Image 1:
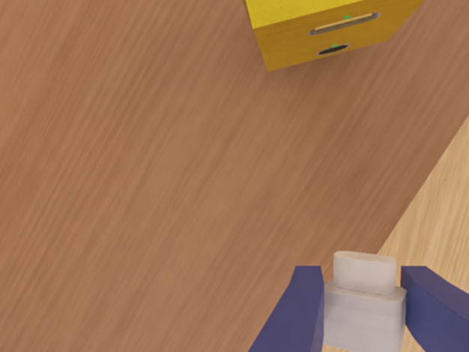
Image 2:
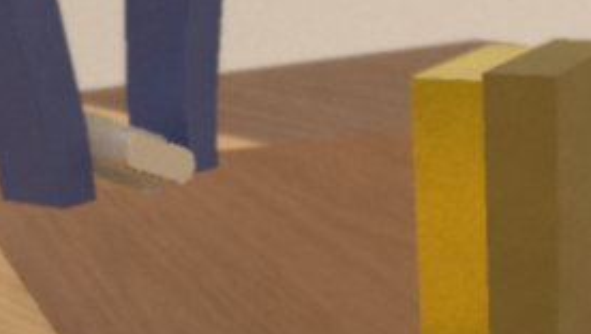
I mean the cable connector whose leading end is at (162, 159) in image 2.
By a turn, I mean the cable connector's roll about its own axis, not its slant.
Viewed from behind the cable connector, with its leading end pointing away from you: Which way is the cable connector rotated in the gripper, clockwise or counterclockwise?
counterclockwise
